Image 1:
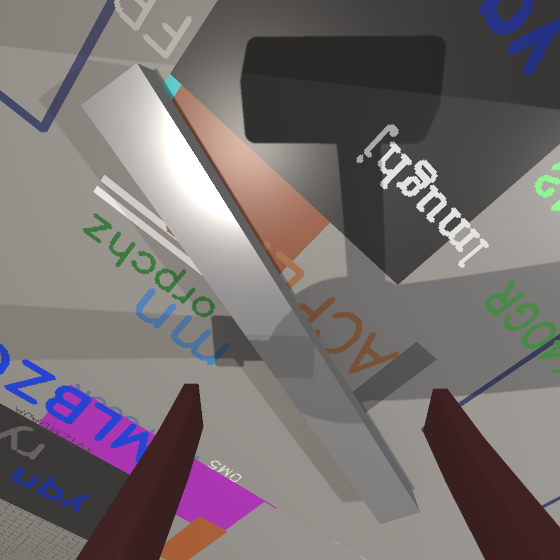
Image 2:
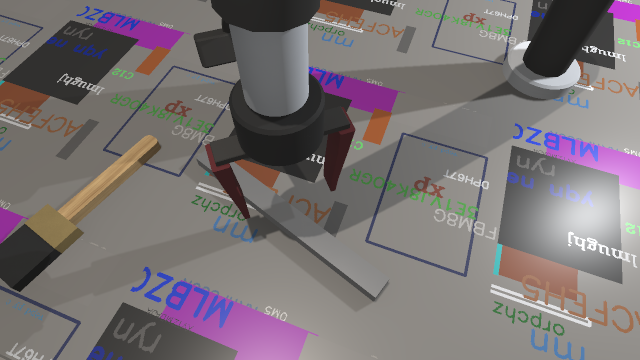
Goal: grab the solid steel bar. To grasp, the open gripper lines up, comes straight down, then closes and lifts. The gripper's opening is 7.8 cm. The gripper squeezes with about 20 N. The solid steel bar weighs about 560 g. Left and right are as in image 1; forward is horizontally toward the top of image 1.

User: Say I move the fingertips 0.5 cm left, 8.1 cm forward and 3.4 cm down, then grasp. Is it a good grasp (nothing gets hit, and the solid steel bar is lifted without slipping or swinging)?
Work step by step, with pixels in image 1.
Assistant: Open fingertips: (187, 150) and (416, 152)
Their height above the table: 0.7 cm
Way in: a finger hits the solid steel bar at (184, 182).
Answer: No

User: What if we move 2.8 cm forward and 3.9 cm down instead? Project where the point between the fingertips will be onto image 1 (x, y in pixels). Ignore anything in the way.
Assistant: (310, 286)
